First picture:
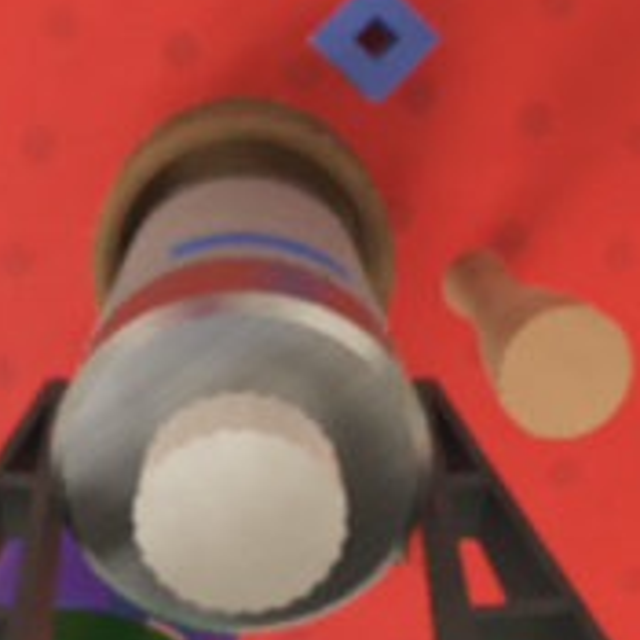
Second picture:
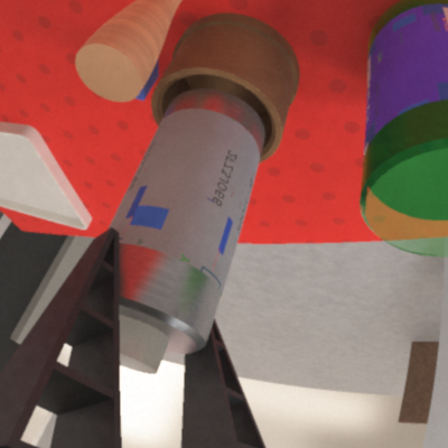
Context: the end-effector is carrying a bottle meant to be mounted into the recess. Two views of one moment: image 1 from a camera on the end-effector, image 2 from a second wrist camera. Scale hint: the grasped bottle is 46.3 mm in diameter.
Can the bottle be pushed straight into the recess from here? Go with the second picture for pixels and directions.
Yes. It's lined up and straight, so guide it straight in.
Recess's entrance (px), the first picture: (242, 268)
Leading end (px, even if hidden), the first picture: (242, 277)
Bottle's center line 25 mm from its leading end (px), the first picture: (242, 311)
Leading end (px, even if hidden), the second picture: (215, 125)
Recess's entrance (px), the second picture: (214, 123)
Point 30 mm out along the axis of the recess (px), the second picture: (193, 172)
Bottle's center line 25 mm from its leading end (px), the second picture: (200, 166)
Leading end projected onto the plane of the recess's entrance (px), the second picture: (217, 122)
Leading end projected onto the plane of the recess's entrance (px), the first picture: (242, 275)
